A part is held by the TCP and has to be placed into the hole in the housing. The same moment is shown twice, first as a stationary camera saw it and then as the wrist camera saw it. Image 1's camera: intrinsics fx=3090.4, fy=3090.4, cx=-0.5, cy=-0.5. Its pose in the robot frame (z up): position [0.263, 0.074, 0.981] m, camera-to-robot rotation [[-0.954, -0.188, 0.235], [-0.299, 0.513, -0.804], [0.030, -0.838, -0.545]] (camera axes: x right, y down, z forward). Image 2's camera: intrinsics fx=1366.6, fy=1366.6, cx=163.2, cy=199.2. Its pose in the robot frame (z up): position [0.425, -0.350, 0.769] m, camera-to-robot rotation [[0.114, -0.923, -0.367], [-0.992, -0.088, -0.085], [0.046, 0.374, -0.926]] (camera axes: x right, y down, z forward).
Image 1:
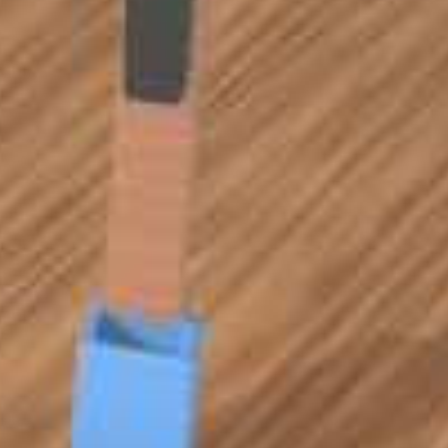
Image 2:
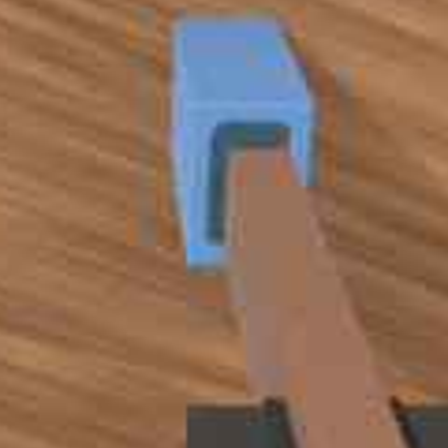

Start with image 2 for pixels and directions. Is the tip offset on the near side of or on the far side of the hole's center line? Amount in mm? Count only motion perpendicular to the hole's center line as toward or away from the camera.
Far side, 0.1 mm
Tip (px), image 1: (143, 303)
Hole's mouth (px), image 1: (141, 330)
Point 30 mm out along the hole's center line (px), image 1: (150, 204)
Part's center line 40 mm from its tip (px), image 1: (156, 131)
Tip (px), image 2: (257, 206)
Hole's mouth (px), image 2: (250, 187)
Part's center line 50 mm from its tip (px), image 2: (319, 420)
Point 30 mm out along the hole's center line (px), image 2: (279, 289)
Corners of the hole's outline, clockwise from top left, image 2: (213, 123), (293, 124), (285, 248), (208, 247)
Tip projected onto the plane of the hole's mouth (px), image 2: (251, 187)
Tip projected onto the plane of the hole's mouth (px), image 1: (141, 329)
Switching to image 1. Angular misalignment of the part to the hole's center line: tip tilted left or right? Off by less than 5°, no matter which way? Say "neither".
neither
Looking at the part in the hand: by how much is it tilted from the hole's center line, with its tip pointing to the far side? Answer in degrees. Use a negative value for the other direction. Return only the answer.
0
